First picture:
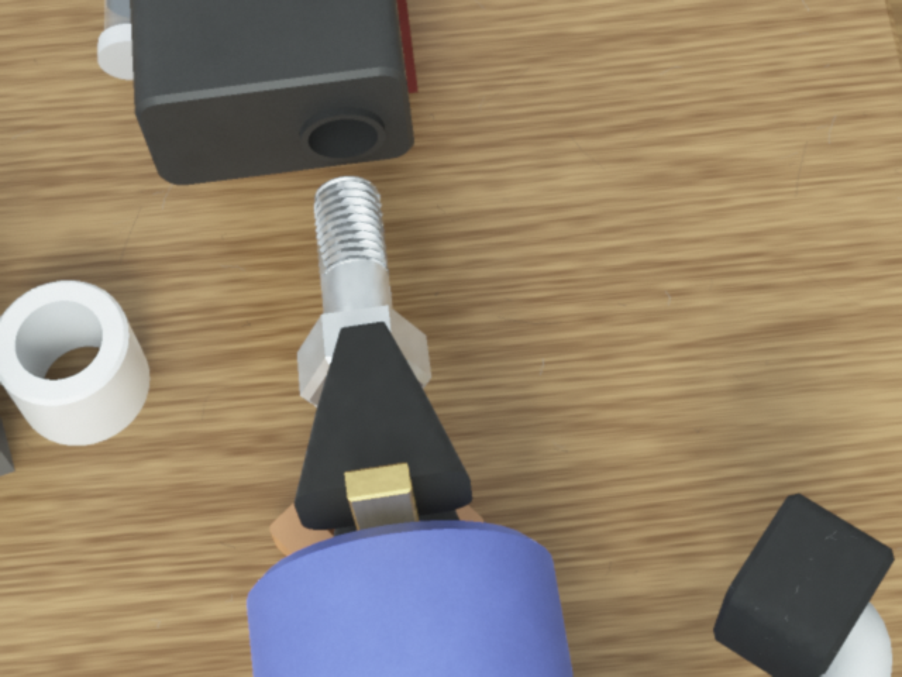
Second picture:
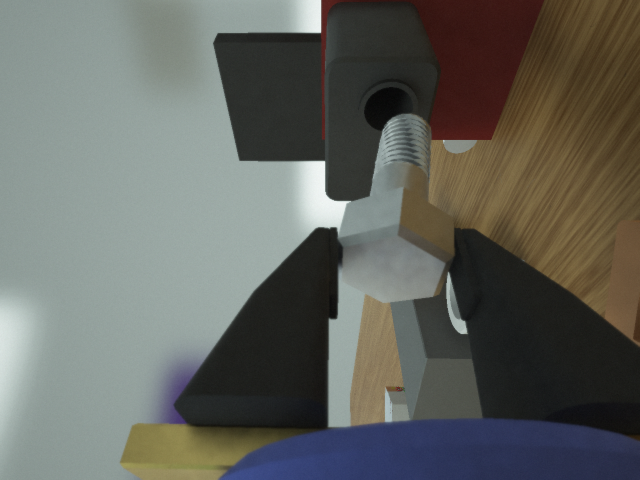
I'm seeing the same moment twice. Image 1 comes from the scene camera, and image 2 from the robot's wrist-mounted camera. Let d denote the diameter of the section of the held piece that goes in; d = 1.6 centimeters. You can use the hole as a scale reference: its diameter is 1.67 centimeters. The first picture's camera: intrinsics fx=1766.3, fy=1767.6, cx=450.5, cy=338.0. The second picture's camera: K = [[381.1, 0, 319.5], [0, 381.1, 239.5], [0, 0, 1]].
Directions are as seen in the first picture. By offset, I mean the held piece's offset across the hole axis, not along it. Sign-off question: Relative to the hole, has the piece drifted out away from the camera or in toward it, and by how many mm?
Out away from the camera, 5 mm

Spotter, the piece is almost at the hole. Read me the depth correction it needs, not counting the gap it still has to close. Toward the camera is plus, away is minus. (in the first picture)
+5 mm

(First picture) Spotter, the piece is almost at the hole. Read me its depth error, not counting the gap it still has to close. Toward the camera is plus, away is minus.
-5 mm

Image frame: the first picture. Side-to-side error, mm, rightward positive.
-1 mm

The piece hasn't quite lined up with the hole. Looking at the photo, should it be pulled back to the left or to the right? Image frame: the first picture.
It should be pulled back to the right.

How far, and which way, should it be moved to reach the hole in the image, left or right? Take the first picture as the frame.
1 mm right

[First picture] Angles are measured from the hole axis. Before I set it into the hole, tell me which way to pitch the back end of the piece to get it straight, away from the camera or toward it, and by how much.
Away from the camera by 11°

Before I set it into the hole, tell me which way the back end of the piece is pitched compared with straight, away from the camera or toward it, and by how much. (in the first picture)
Toward the camera by 11°
